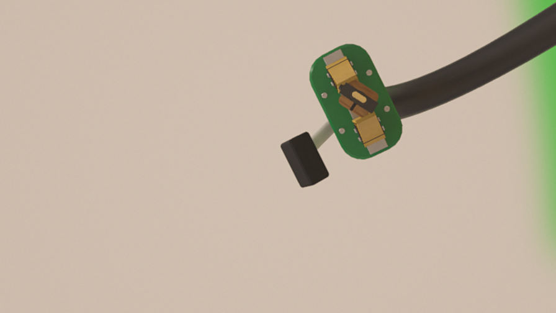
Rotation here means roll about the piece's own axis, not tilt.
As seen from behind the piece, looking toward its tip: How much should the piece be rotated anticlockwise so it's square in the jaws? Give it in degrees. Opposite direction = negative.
30
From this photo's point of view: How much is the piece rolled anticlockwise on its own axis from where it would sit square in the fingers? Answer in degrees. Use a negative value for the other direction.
30
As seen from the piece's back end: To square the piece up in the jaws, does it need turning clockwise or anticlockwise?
anticlockwise
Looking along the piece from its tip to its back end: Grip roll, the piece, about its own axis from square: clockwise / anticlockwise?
anticlockwise
